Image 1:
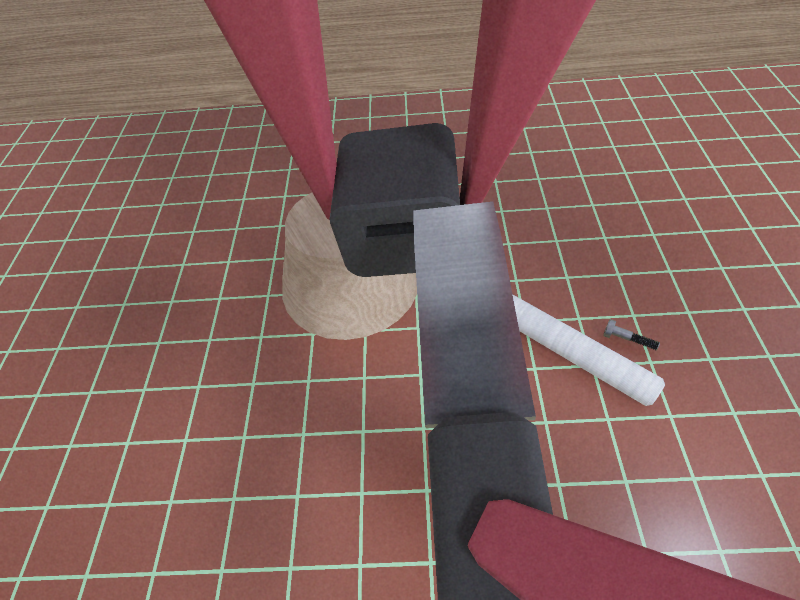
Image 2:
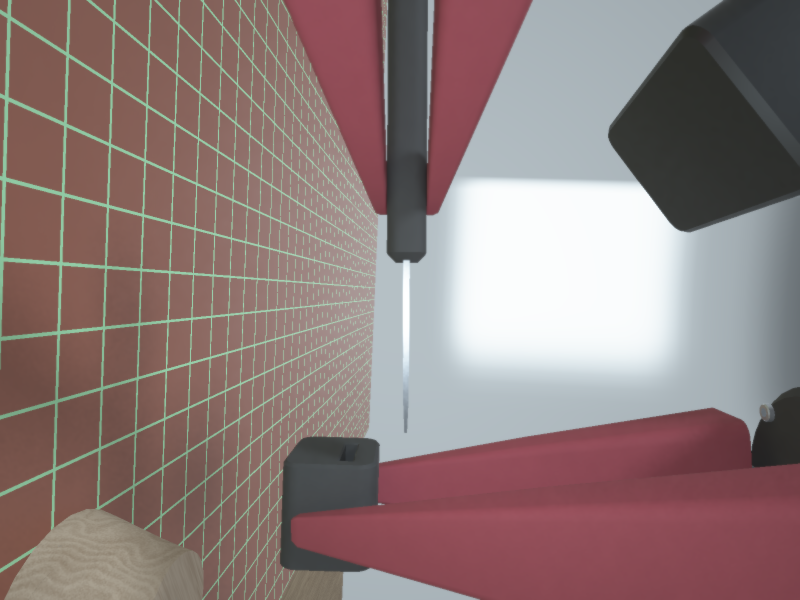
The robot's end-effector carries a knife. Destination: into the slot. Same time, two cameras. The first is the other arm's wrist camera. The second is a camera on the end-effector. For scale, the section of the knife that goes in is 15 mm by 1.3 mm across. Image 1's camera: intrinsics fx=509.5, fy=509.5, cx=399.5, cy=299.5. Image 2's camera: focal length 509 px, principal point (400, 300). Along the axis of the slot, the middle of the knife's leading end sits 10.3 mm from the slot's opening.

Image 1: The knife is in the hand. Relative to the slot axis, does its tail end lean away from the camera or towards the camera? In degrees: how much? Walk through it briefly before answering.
Tip at (453, 207)
50 mm back along its center line: (488, 487)
If it were straight, that would be at (474, 485)
The difference has a component of 2.8 px away from the camera
At about 2.41 px/mm, that's 2.8 / 2.41 = 1.2 mm
Its tail end leans asin(1.2 / 50) = 1° that way, so its tip points towards the camera
=> 1° away
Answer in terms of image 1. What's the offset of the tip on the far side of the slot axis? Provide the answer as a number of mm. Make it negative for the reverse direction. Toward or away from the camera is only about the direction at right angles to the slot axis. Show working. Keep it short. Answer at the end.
Image 1: tip at (453, 207), slot at (402, 229)
Image 2: tip at (405, 425), slot at (349, 451)
Let g be the gap along the axis, d the offset away from image 1's camera, and s the offset to the right in image 1
s ≈ 10.3 mm
In image 1 it looks -4.2 mm out along the axis: 0.72 g + 0.69 d - 0.04 s = -4.2
In image 2 it looks 14.1 mm across the axis (right is positive): -0.99 d - 0.17 s = 14.1
Solving: g = 10.1 mm, d = -16.0 mm
=> -16.0
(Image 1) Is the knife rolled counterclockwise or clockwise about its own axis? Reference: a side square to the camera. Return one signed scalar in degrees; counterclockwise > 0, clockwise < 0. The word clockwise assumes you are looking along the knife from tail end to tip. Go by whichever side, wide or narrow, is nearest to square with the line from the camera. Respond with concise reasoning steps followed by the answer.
Across its tip, its midline runs from (413, 211) to (493, 202)
Square to the camera, that would run from (413, 213) to (493, 201)
So it's rolled about 2° clockwise
=> -2
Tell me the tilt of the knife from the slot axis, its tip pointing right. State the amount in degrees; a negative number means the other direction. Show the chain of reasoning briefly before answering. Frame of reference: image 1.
Tip at (453, 207)
50 mm back along its center line: (488, 487)
If it were straight, that would be at (474, 485)
The difference has a component of 14.5 px right
At about 7.97 px/mm, that's 14.5 / 7.97 = 1.8 mm
Its tail end leans asin(1.8 / 50) = 2° that way, so its tip points left
=> -2
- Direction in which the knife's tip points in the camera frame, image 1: [-0.03, -0.82, 0.57]
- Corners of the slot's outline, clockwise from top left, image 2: (346, 442), (358, 443), (352, 460), (338, 460)
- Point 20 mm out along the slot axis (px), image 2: (351, 378)
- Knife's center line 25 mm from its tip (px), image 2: (406, 326)
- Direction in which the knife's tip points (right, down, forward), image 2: [0.00, 1.00, 0.02]
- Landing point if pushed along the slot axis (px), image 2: (404, 465)
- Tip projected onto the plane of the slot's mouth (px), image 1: (450, 170)
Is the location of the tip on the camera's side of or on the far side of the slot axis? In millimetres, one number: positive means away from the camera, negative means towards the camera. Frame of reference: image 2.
-12.1
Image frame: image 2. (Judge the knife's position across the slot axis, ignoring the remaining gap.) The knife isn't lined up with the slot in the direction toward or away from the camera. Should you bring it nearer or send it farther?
Farther
